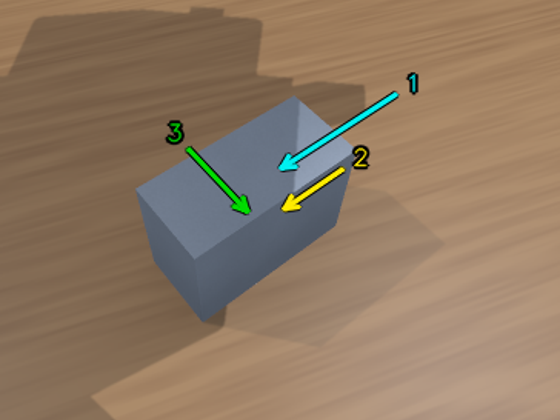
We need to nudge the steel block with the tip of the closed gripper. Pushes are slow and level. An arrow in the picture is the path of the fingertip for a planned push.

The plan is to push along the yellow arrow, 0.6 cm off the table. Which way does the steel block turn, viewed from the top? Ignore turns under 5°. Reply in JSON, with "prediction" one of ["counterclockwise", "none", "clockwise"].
{"prediction": "none"}
